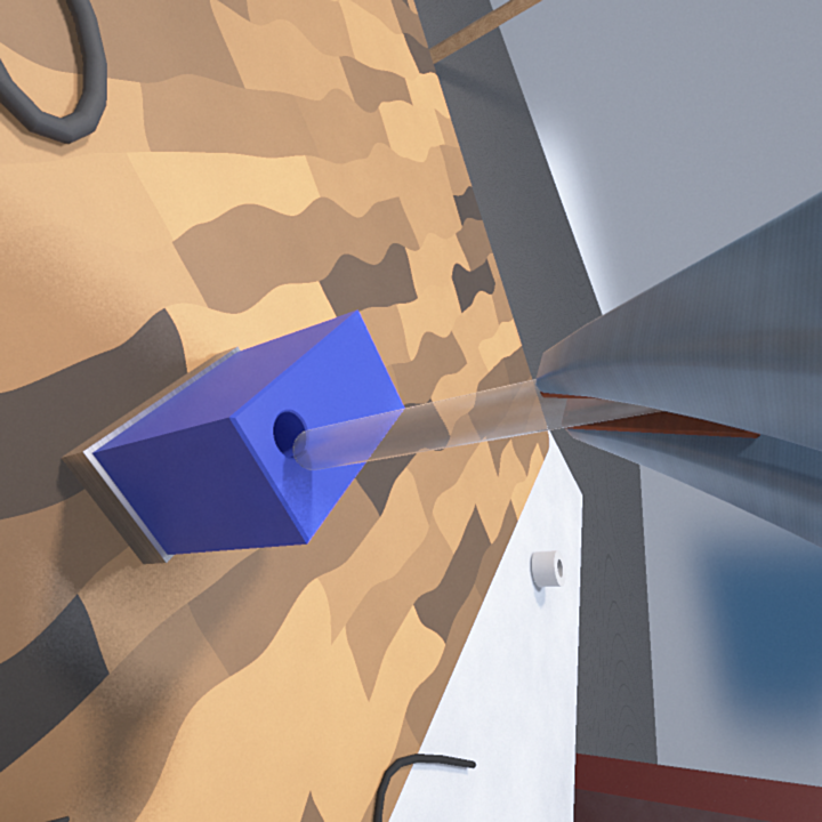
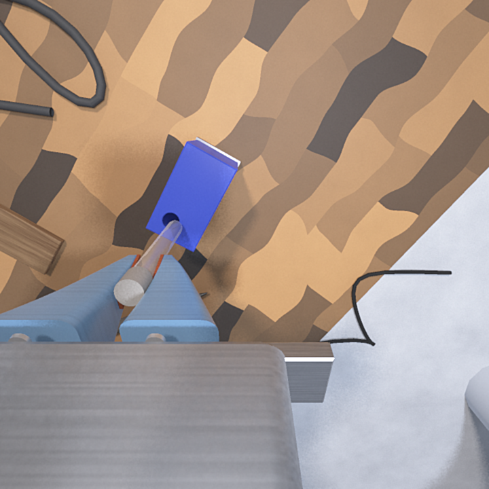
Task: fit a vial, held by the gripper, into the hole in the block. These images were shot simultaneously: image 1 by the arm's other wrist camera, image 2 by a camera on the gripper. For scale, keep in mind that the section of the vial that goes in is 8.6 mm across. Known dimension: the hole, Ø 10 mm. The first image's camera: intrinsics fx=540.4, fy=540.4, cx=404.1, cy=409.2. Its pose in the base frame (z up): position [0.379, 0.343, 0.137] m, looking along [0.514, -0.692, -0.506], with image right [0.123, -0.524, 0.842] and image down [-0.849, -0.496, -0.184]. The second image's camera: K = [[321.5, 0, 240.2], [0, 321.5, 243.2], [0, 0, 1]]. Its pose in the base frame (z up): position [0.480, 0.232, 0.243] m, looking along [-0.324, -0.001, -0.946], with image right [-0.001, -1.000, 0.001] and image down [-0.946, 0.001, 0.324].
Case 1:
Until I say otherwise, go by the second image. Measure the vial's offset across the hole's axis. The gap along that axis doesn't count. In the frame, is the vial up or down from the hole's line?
It's down from the line in the frame.

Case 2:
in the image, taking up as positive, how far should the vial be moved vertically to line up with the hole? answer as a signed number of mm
+2.9 mm

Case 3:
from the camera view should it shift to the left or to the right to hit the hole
to the left

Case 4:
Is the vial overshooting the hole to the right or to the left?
right
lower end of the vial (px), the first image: (298, 452)
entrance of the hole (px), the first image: (291, 434)
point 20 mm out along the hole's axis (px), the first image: (367, 417)
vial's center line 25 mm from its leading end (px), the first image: (396, 433)
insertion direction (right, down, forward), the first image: [-0.84, 0.18, 0.51]
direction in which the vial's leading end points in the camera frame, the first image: [-0.84, 0.19, 0.51]
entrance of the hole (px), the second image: (170, 221)
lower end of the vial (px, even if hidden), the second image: (176, 225)
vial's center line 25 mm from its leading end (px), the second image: (167, 238)
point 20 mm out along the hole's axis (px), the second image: (163, 230)
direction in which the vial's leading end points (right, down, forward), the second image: [0.00, -0.32, 0.95]
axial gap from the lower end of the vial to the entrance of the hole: 0.2 mm
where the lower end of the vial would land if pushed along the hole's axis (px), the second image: (176, 225)
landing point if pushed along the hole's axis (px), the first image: (298, 452)
